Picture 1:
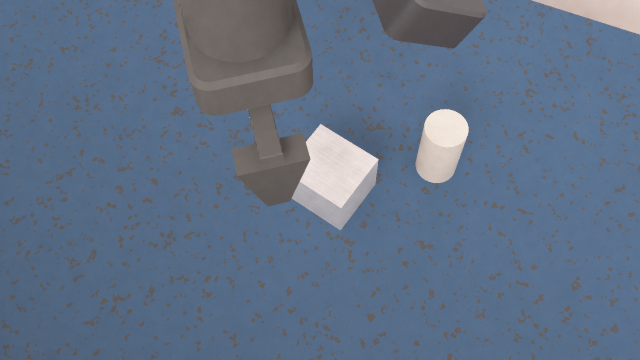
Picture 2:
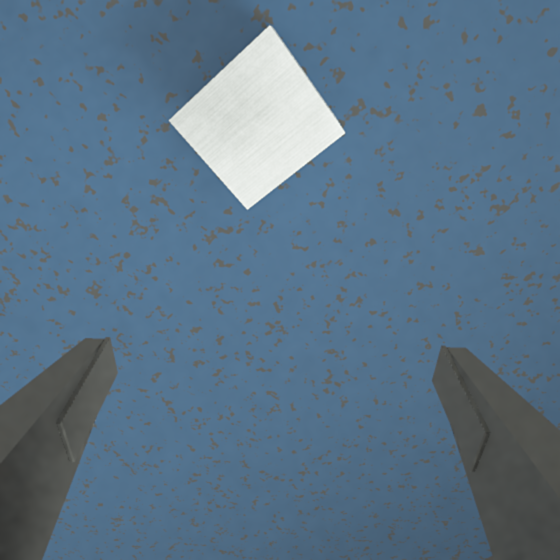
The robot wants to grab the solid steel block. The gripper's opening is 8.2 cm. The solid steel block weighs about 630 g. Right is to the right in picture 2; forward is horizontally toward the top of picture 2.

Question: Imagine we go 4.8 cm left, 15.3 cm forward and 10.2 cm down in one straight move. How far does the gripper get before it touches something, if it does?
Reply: About 13.5 cm
